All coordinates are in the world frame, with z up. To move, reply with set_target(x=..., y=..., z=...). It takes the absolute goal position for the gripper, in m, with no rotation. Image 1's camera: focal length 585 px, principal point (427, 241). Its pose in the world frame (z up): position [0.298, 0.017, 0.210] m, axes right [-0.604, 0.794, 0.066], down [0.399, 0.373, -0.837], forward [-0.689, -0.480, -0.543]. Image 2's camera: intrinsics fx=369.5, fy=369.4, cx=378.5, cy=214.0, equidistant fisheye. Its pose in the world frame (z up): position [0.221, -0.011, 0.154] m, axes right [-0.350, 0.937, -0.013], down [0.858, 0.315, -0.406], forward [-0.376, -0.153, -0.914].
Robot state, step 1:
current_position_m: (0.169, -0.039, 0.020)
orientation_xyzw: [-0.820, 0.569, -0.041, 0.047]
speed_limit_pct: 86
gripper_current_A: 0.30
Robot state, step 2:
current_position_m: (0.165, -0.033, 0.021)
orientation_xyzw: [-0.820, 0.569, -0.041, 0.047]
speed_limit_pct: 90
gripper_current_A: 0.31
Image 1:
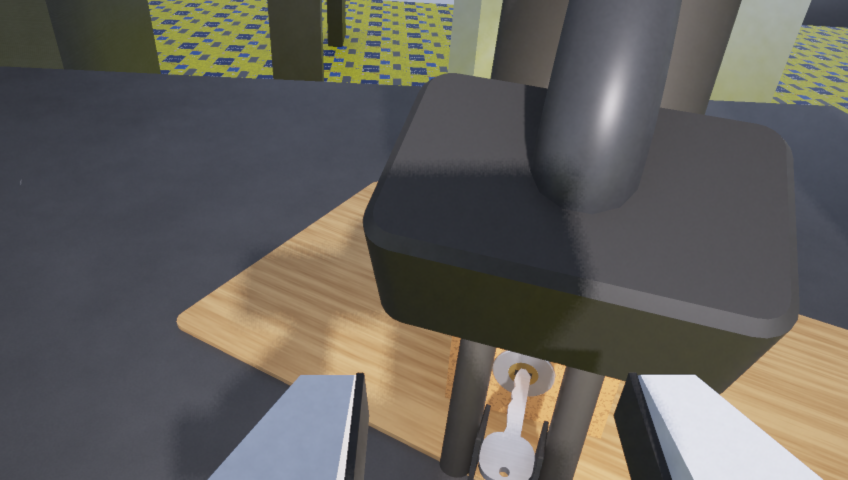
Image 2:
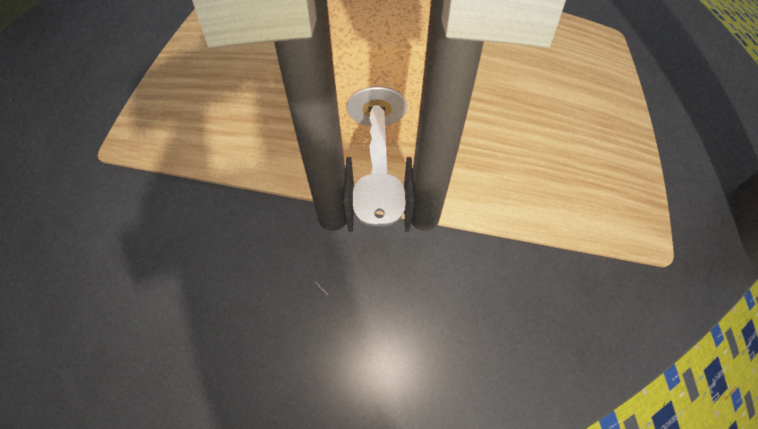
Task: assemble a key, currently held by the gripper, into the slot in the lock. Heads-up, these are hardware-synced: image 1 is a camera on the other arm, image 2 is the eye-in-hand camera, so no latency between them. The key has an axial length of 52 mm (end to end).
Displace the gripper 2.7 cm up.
set_target(x=0.165, y=-0.033, z=0.048)
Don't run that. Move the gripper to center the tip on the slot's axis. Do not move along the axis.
set_target(x=0.165, y=-0.033, z=0.018)
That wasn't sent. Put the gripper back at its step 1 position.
set_target(x=0.169, y=-0.039, z=0.020)
